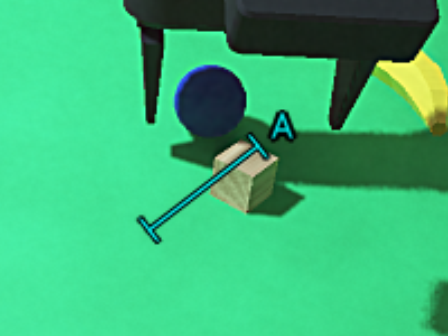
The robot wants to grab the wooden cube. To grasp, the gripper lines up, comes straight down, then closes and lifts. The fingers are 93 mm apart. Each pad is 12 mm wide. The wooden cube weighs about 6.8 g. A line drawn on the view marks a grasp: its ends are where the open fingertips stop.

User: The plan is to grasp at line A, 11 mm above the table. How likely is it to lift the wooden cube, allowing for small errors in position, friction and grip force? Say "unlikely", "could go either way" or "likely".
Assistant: likely
